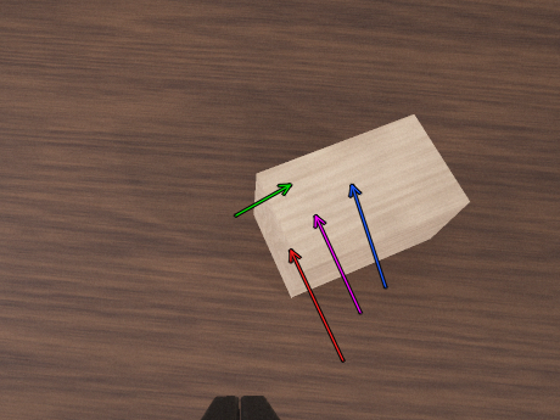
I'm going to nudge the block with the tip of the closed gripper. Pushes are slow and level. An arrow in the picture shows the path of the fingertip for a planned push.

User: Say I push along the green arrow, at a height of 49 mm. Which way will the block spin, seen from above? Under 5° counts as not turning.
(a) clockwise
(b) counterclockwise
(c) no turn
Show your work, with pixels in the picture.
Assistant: The push goes from (235, 215) to (289, 185).
In the picture, it goes mostly right.
The center of mass is at (350, 208). Projected to the push's height, it's at (357, 196).
The push's line passes above the center of mass.
Pushing right, above the center of mass, turns it clockwise.
Answer: a
